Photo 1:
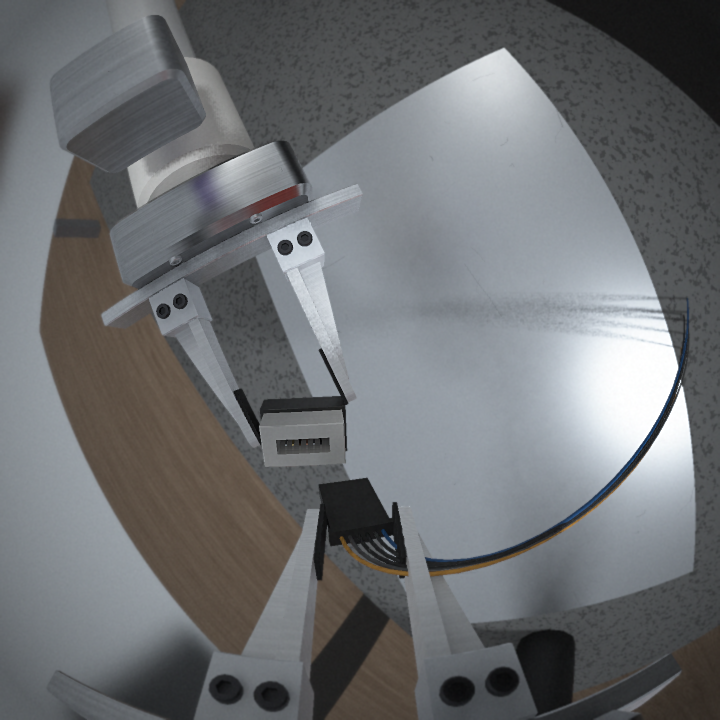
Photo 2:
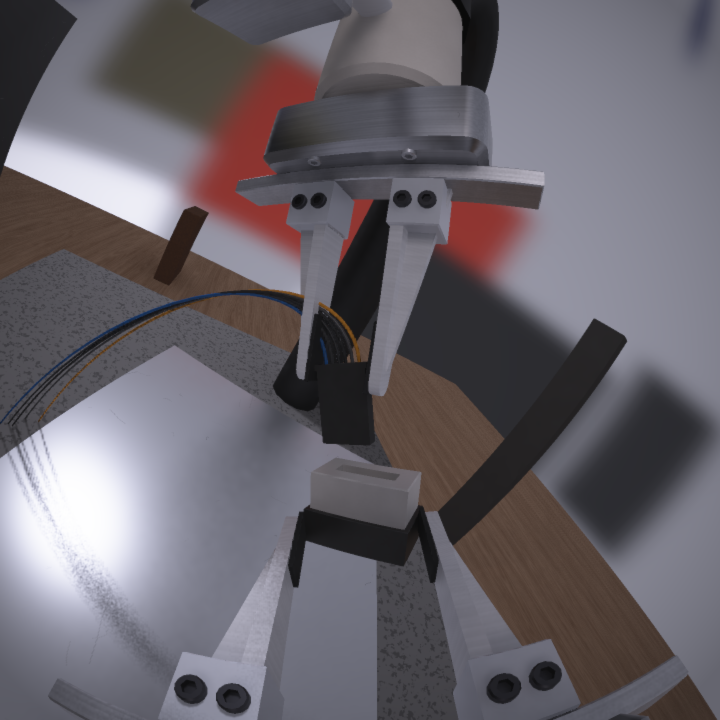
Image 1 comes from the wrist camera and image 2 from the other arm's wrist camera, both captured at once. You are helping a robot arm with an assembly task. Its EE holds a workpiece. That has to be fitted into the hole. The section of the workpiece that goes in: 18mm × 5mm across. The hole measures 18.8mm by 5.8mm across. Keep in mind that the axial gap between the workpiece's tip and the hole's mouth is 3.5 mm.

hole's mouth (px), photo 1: (303, 446)
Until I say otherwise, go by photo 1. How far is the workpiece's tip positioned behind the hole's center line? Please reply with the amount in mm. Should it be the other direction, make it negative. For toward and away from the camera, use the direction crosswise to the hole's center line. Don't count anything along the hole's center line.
+15.3
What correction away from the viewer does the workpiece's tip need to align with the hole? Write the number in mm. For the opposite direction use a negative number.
-15.3
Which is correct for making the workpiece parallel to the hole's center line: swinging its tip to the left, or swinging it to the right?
right
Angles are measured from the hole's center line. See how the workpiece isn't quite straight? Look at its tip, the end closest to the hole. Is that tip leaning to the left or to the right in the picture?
Left
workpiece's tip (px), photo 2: (348, 443)
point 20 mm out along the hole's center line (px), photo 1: (301, 476)
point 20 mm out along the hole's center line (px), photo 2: (371, 407)
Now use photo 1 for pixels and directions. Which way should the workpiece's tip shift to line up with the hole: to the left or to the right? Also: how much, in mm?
13.6 mm left
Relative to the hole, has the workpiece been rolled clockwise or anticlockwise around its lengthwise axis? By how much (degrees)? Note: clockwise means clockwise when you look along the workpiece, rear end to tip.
0 degrees
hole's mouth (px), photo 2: (367, 472)
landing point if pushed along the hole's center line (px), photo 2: (348, 452)
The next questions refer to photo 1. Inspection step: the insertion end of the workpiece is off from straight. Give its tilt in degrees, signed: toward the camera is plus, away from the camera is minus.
-2°
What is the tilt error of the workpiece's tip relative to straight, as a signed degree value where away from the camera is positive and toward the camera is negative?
+2°
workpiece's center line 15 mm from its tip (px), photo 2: (345, 401)
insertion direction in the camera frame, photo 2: [-0.06, 1.00, 0.03]
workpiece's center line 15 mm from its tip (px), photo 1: (352, 509)
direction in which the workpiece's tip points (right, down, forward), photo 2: [0.07, 1.00, 0.01]
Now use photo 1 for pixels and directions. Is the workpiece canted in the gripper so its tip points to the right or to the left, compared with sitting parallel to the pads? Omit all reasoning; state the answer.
left
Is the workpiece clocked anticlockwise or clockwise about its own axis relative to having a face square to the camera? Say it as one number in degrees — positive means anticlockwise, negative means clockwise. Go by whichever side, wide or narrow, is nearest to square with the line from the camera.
-15
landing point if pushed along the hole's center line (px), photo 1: (342, 481)
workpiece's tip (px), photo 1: (343, 486)
